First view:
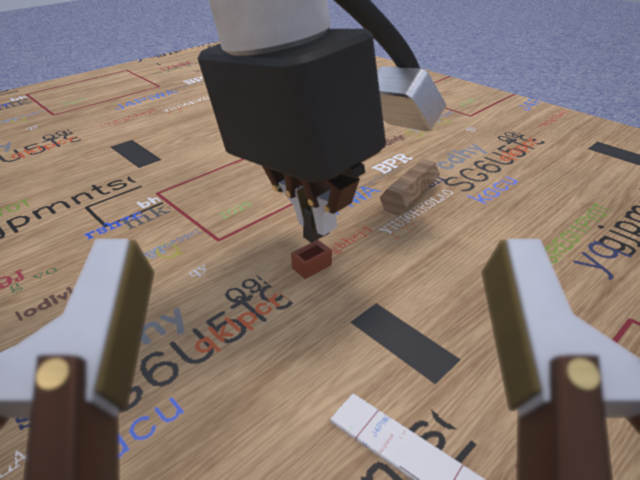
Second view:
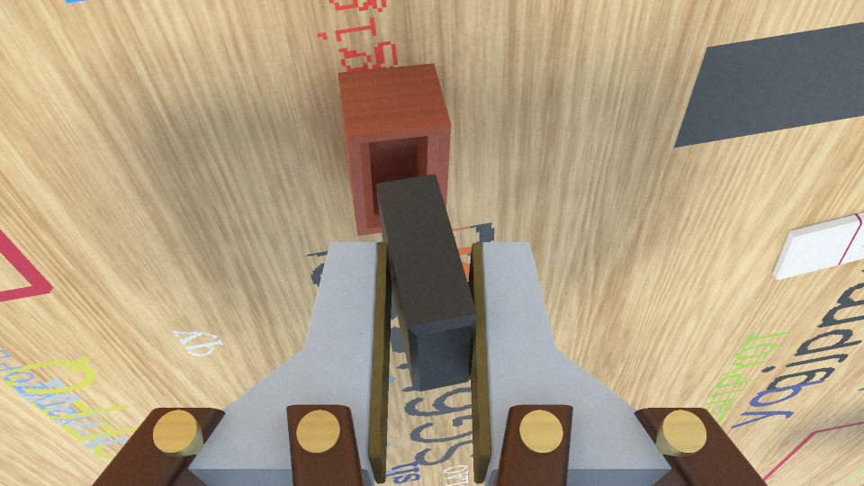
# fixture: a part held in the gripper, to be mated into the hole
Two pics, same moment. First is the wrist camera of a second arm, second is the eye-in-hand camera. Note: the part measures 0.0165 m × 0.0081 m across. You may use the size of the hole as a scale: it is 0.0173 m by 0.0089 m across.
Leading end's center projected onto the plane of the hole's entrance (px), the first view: (316, 248)
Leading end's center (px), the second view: (407, 213)
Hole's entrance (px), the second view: (400, 184)
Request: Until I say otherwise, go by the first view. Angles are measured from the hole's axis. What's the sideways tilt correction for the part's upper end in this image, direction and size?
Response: Left, 2°
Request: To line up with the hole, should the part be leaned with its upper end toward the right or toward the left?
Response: Its upper end should be leaned toward the left.
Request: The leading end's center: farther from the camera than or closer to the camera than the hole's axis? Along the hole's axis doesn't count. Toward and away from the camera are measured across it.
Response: Farther
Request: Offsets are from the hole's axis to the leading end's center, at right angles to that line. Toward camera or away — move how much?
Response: 3.3 mm toward the camera.
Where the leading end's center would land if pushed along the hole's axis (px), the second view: (397, 163)
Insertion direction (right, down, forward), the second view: [-0.17, -0.79, 0.59]
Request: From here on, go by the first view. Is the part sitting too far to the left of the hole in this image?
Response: No
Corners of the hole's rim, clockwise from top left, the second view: (370, 149), (429, 142), (427, 215), (375, 222)
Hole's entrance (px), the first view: (311, 251)
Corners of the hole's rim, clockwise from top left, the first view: (297, 253), (317, 243), (325, 249), (305, 259)
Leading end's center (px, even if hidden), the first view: (316, 236)
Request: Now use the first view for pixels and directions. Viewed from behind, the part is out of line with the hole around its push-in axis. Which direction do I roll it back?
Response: Clockwise
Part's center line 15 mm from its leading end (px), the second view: (428, 299)
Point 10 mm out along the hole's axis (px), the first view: (311, 239)
